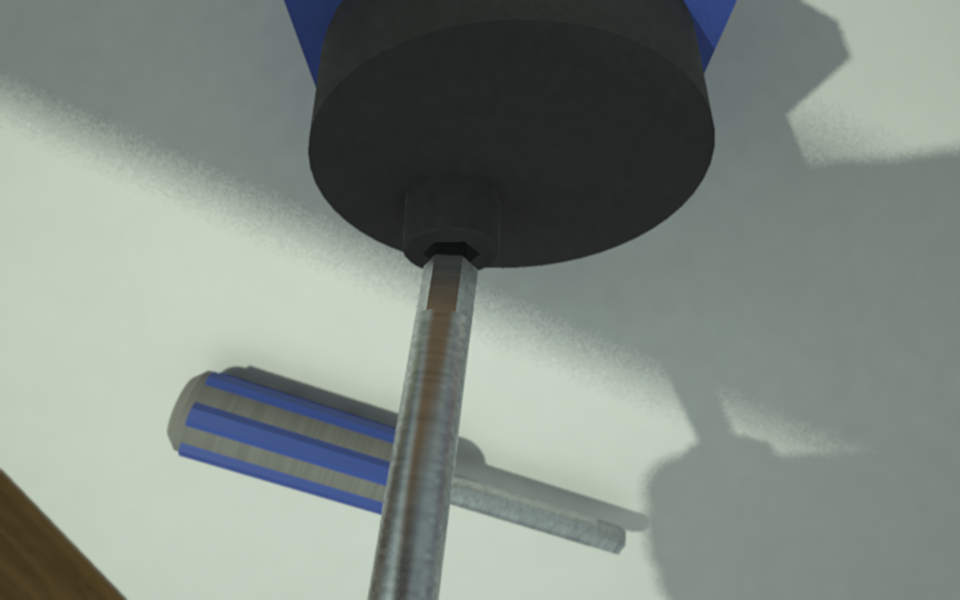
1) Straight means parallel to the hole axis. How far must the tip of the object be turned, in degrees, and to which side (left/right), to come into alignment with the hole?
6 degrees, left
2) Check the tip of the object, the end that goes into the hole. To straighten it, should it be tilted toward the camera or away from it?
Toward the camera
